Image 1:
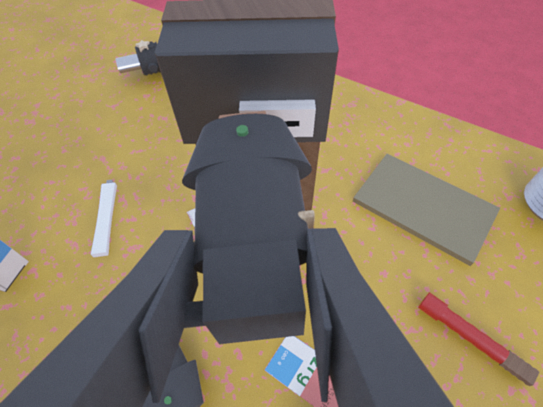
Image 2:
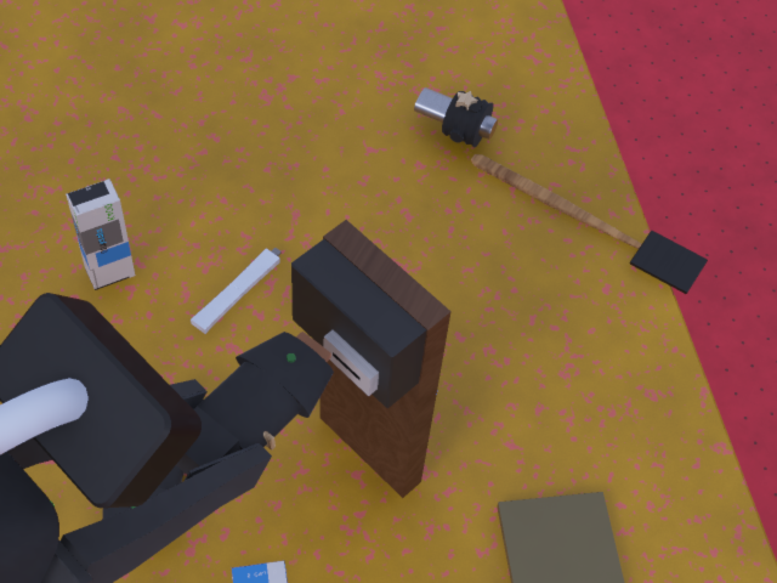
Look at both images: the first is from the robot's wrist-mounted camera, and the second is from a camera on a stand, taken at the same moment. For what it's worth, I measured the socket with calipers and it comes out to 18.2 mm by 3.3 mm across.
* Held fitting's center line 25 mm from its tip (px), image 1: (246,166)
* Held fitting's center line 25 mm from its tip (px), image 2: (278,380)
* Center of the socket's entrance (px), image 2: (346,366)

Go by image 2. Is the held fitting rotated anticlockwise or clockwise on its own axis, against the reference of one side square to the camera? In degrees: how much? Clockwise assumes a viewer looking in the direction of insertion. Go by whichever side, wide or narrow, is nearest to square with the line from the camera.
23.2 degrees anticlockwise
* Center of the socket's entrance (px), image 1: (277,124)

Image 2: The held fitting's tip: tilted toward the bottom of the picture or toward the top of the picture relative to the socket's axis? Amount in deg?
5.2 degrees up
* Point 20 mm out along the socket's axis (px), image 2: (313,392)
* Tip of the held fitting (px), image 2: (317,343)
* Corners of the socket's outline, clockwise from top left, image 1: (255,121), (299,120), (299,126), (255,127)
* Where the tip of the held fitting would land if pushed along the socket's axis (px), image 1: (243,105)
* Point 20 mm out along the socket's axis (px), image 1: (278,161)

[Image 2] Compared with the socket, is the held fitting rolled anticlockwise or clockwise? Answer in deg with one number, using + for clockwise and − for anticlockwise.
-1.6

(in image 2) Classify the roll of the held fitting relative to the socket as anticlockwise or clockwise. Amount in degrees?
1.6 degrees anticlockwise
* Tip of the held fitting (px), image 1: (242,115)
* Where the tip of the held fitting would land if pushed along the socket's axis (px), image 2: (326,336)

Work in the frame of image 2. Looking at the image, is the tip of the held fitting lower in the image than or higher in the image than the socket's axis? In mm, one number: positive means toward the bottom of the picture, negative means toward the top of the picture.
-16.2

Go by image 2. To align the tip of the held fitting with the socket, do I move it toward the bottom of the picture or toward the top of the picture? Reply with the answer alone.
Down

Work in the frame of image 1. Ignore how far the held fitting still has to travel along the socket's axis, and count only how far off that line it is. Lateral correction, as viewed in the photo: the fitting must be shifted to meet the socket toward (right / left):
Right

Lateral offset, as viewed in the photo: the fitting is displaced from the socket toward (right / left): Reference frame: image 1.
Left
